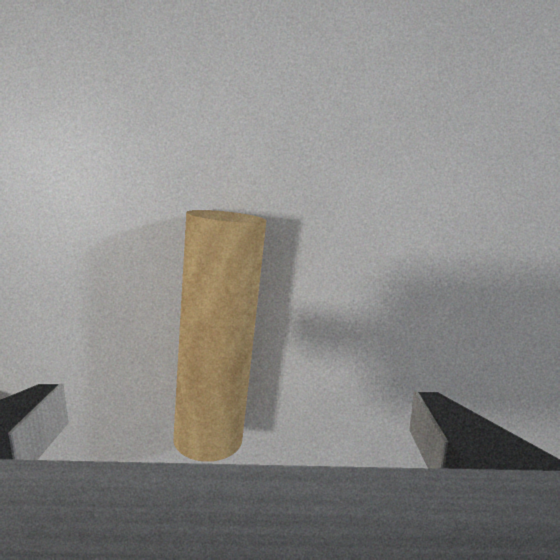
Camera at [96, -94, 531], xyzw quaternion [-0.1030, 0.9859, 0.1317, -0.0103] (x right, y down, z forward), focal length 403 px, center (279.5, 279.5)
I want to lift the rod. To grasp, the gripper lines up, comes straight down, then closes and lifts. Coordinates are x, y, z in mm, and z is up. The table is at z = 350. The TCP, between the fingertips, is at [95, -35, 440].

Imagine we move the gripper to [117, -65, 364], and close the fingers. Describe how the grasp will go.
It's held firmly, and lifts cleanly.
